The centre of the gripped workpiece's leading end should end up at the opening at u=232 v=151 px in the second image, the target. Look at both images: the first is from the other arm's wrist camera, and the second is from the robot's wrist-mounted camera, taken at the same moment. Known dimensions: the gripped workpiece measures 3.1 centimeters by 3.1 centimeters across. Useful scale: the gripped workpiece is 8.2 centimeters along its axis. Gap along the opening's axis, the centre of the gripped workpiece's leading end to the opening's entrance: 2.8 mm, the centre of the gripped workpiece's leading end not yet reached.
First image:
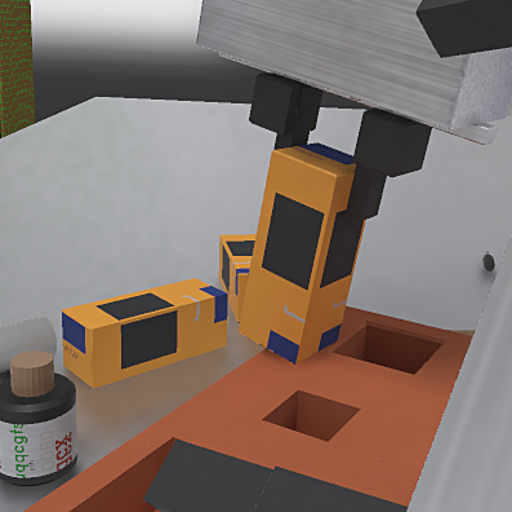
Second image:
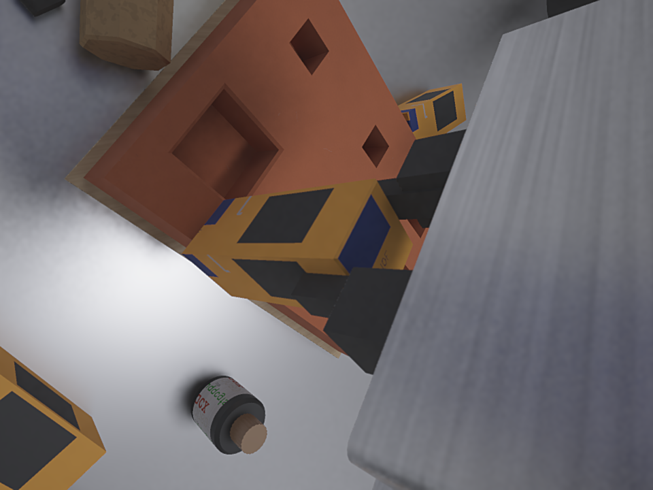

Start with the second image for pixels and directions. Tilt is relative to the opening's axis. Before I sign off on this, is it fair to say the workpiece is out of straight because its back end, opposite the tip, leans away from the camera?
Yes

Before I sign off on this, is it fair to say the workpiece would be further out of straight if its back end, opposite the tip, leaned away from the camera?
Yes

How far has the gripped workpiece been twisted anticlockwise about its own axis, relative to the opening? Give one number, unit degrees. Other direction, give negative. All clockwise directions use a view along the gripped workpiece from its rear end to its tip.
-7

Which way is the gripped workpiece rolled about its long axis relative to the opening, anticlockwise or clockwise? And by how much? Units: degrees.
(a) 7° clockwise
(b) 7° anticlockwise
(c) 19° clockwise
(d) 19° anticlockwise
a

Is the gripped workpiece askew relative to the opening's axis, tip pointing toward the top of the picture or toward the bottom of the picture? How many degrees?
8° down

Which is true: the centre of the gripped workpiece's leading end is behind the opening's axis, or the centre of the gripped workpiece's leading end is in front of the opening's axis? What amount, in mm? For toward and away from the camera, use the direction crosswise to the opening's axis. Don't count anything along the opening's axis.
1 mm in front

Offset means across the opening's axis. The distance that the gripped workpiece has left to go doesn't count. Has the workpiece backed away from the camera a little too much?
No
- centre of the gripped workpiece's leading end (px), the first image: (288, 337)
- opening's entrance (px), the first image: (388, 345)
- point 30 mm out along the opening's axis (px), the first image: (393, 280)
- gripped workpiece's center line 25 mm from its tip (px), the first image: (299, 285)
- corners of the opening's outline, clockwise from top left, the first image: (330, 350), (366, 321), (443, 340), (413, 372)
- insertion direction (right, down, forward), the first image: [-0.05, 0.97, 0.25]
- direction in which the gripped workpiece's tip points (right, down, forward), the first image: [-0.20, 0.92, 0.33]
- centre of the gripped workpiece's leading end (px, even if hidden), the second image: (226, 248)
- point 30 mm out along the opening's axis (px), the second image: (269, 147)
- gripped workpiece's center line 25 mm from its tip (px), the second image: (261, 249)
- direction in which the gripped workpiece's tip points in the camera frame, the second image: [-0.76, 0.00, 0.66]
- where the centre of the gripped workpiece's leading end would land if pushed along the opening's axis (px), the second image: (223, 247)
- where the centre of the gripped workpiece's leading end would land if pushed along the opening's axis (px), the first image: (287, 343)

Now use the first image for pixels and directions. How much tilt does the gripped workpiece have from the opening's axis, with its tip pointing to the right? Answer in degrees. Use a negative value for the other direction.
-9
